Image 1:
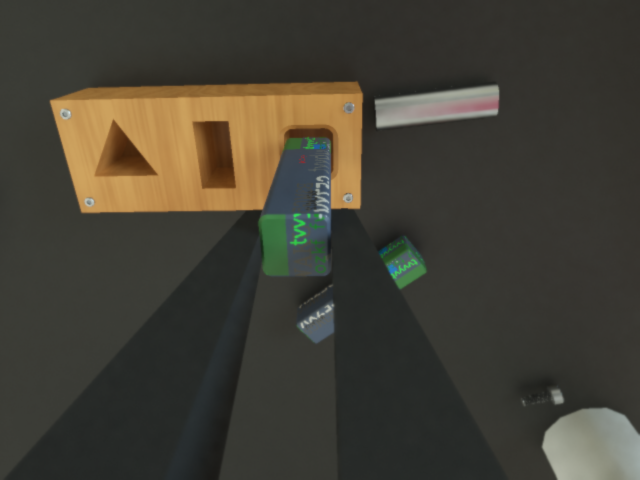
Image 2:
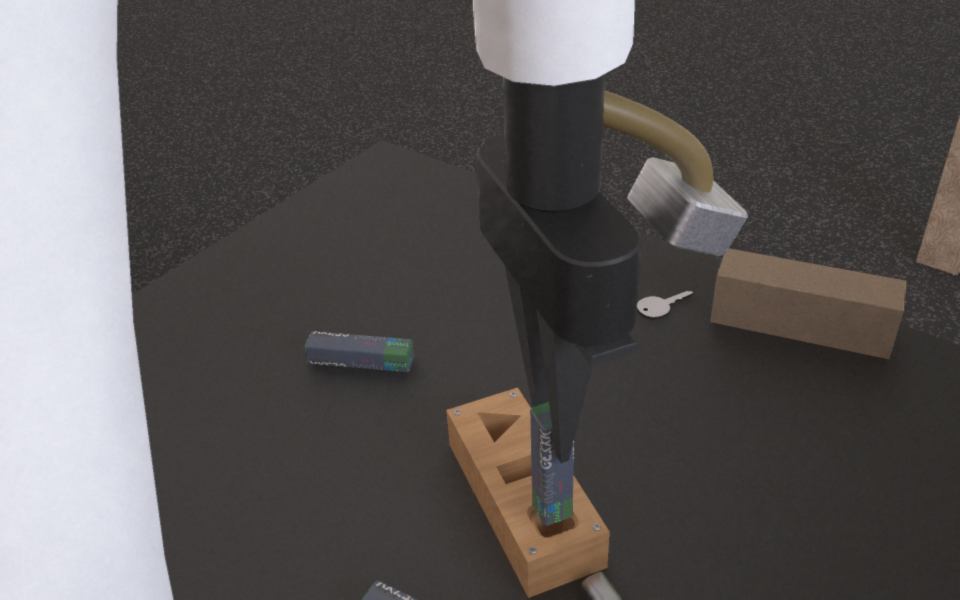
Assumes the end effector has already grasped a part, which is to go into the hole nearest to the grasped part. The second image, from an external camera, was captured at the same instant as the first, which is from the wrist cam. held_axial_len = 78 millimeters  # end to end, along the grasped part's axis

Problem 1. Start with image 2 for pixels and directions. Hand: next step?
It's lined up and straight, so guide it straight in.
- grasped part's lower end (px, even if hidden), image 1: x=308, y=159
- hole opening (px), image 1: x=308, y=154
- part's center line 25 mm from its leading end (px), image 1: x=305, y=179
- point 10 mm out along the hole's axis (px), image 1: x=308, y=161
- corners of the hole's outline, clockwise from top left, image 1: x=282, y=130, x=333, y=129, x=333, y=177, x=285, y=178
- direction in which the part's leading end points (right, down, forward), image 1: [0.03, -0.44, 0.90]
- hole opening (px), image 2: x=552, y=517
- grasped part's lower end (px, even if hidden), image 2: x=552, y=510
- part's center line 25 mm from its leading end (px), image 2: x=552, y=481
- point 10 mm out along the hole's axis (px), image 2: x=552, y=505
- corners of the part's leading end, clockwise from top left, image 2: x=532, y=504, x=559, y=495, x=572, y=516, x=545, y=526
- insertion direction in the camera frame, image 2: [0.05, 0.78, 0.62]
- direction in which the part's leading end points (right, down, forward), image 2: [0.05, 0.79, 0.62]
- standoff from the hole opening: 6.3 mm
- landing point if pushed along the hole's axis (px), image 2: x=552, y=517
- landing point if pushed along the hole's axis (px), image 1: x=309, y=154

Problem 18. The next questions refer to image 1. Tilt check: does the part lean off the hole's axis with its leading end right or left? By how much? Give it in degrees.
0°
